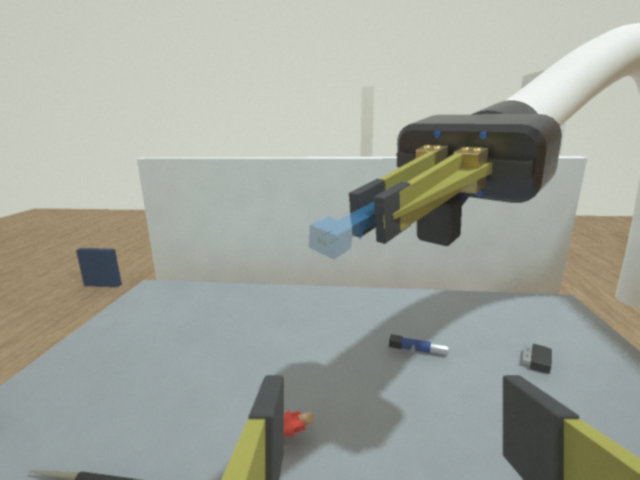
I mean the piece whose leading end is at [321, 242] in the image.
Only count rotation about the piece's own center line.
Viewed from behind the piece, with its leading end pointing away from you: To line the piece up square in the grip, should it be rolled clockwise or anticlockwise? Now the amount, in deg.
10 degrees clockwise

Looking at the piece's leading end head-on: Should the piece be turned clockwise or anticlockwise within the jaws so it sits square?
anticlockwise
